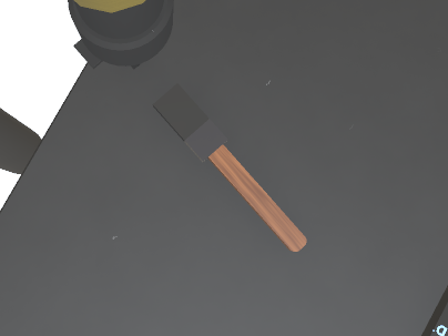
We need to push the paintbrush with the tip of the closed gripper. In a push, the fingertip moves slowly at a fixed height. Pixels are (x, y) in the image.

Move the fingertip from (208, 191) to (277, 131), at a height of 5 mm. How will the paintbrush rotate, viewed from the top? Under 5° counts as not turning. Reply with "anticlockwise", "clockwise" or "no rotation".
anticlockwise
